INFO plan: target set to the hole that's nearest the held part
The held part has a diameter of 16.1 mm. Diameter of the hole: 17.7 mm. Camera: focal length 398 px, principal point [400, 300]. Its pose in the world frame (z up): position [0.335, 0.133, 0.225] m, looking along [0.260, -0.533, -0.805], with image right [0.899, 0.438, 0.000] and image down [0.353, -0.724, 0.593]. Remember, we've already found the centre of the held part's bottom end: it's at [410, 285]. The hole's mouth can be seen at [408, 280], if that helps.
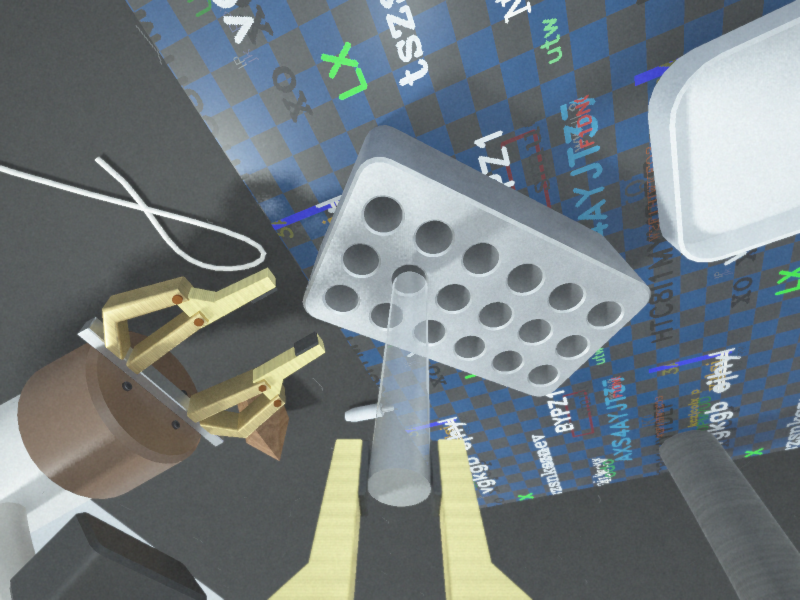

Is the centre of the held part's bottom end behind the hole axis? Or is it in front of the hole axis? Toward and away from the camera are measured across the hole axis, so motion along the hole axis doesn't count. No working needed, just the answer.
in front
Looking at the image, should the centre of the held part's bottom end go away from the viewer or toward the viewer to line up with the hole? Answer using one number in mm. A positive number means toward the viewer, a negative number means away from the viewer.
-7
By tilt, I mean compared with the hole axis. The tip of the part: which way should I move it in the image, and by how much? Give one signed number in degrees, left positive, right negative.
3°
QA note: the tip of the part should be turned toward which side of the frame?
Left
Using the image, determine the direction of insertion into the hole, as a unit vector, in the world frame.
[0.00, 0.00, -1.00]
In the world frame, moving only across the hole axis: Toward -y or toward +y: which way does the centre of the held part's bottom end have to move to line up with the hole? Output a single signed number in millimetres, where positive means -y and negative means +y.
6
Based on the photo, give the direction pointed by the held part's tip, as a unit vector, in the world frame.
[0.08, -0.05, -1.00]
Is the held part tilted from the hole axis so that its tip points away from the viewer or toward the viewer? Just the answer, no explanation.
away
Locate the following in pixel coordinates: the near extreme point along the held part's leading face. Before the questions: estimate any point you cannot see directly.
[409, 272]
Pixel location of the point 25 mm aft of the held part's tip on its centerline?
[408, 315]
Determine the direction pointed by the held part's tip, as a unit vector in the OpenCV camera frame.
[0.05, -0.53, 0.85]
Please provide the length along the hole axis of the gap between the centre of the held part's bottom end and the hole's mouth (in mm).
14
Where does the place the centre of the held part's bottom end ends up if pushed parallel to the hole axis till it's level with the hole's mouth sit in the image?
[409, 269]
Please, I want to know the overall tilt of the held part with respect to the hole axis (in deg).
5
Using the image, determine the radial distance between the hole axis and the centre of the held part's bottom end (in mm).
7
